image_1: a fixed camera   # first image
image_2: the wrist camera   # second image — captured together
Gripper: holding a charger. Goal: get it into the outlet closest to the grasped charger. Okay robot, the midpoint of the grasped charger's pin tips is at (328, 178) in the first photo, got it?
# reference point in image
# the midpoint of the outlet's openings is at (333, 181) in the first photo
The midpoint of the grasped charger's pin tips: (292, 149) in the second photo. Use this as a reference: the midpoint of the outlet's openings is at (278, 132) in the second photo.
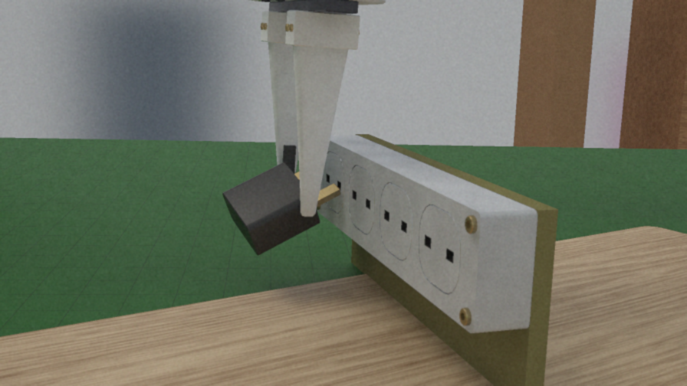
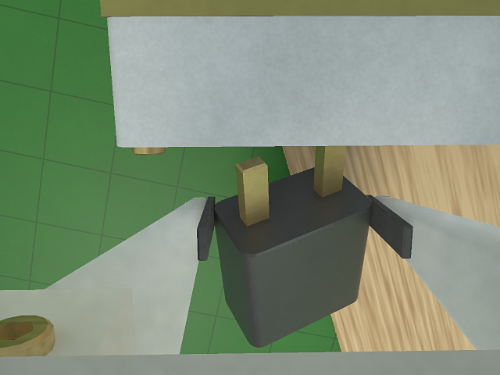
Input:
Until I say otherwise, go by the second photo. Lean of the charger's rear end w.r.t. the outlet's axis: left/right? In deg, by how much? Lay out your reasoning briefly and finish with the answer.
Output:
Tip at (292, 149)
50 mm back along its center line: (291, 284)
If it were straight, that would be at (289, 337)
The difference has a component of 2.6 px right
At about 3.52 px/mm, that's 2.6 / 3.52 = 0.7 mm
Its rear end leans asin(0.7 / 50) = 1° that way, so its tip points left
So: 1° right
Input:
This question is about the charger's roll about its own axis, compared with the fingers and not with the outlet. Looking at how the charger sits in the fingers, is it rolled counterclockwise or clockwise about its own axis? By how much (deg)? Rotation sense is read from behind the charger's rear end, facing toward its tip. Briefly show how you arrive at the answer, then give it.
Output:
Across its tip, its midline runs from (238, 167) to (342, 132)
Square in the fingers, that would run from (232, 152) to (352, 146)
So it's rolled about 26° clockwise
So: 26° clockwise
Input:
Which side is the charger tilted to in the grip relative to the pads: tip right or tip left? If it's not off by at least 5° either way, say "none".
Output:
none
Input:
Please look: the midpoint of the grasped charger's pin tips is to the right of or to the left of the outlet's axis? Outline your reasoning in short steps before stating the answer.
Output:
Tip at (292, 149), outlet at (278, 132)
Gap along the axis ≈ 3.8 mm
Pushed straight in, it lands at (293, 133)
Its miss has a component of 14.8 px right
Scale that way ≈ 4.23 px/mm
Offset = 14.8 / 4.23 = 3.5 mm
So: Right
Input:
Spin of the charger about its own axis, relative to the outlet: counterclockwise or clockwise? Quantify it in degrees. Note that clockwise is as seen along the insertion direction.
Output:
25° clockwise
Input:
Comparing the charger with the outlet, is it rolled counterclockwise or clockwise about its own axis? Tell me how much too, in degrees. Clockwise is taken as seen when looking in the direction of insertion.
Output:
25° clockwise
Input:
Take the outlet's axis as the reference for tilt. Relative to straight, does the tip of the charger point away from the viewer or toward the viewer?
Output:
toward
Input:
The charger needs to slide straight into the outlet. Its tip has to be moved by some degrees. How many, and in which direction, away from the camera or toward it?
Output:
25 degrees, away from the camera.
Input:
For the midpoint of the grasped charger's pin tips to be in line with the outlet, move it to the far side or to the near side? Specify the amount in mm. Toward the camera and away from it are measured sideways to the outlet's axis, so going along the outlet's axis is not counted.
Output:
2.5 mm to the far side
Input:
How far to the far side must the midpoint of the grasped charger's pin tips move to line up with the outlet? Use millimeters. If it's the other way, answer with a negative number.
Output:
2.5
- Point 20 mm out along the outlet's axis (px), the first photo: (299, 182)
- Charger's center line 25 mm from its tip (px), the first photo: (289, 198)
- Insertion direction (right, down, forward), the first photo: [0.95, -0.03, 0.30]
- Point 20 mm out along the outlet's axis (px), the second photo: (277, 211)
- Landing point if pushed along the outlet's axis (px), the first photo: (335, 178)
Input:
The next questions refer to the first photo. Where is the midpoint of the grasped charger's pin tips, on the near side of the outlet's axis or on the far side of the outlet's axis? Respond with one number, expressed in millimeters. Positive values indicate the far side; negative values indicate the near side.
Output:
-3.7
